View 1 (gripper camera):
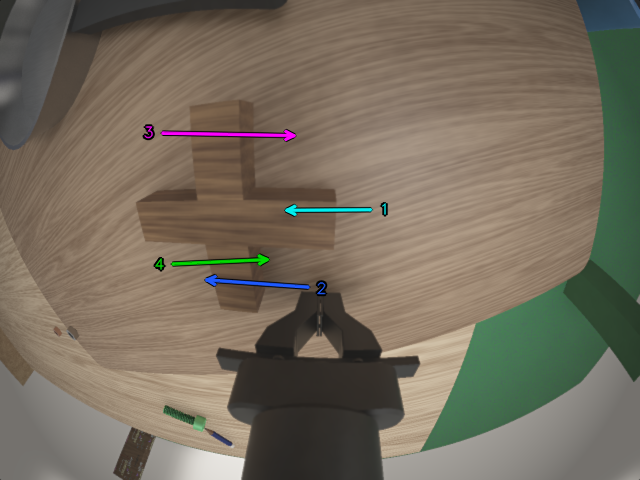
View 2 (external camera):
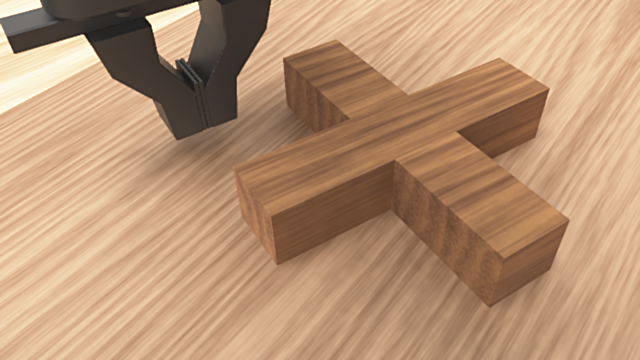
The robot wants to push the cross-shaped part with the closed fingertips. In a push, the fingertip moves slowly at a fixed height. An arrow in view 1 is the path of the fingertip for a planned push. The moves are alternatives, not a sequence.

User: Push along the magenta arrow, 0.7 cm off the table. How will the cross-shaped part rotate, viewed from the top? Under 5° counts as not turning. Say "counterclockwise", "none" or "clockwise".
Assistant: clockwise

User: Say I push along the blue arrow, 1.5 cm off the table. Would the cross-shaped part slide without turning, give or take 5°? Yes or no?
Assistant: No

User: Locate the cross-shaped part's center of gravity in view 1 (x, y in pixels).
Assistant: (230, 215)
